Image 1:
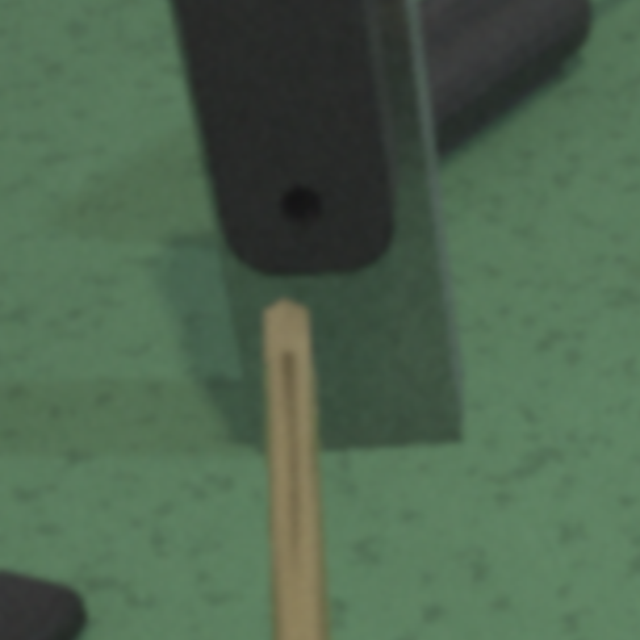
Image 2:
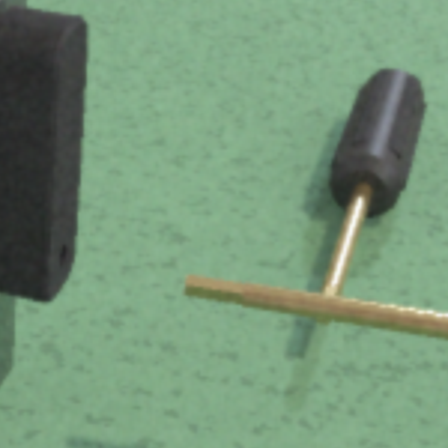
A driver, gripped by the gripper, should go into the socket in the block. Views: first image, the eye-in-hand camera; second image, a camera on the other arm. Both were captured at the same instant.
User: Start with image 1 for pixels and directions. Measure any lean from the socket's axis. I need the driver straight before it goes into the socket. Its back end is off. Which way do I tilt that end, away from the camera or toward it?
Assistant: Away from the camera.
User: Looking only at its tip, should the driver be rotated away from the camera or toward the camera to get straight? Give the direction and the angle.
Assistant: Toward the camera, 2°
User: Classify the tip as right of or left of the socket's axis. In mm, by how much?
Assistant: 0.4 mm right
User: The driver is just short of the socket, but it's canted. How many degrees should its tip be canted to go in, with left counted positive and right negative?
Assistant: -5°
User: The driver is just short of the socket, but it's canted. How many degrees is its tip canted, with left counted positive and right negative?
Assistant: +5°
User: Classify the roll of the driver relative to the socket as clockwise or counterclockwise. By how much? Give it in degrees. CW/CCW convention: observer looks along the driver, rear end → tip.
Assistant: 3° clockwise
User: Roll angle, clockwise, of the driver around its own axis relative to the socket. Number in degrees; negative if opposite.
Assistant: 3
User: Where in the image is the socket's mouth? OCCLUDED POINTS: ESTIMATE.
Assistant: (301, 206)
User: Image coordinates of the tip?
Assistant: (287, 320)
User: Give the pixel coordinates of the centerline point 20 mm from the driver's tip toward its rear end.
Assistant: (292, 432)
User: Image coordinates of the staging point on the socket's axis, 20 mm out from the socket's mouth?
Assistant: (285, 302)
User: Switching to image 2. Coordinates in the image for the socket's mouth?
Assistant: (62, 256)
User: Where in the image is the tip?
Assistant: (185, 285)
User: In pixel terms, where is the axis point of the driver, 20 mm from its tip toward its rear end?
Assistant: (303, 303)
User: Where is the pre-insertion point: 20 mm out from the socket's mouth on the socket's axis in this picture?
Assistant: (173, 280)
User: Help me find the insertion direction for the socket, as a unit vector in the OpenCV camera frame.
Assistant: [-0.94, -0.18, 0.30]
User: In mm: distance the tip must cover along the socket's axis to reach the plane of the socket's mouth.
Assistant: 22.2 mm
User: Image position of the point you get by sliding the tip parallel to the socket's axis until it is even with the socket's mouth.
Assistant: (63, 258)
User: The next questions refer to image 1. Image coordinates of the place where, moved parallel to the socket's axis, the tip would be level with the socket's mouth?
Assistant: (304, 212)
